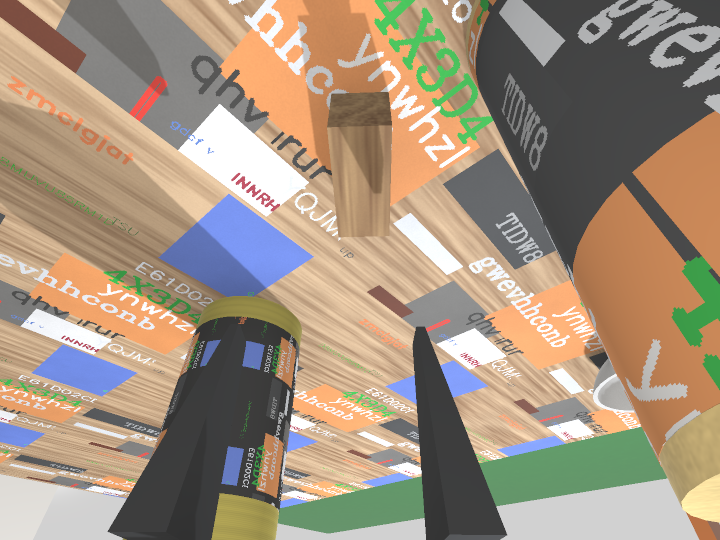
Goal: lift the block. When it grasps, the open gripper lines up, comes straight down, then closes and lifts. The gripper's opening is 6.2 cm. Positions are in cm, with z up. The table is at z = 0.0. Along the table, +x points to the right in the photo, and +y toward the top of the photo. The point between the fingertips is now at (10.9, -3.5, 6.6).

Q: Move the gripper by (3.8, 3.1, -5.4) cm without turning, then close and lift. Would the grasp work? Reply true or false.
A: false

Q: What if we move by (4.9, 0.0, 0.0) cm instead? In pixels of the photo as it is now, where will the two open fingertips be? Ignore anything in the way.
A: (379, 333) and (550, 335)

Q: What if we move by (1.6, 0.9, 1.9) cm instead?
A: (274, 369) and (473, 371)
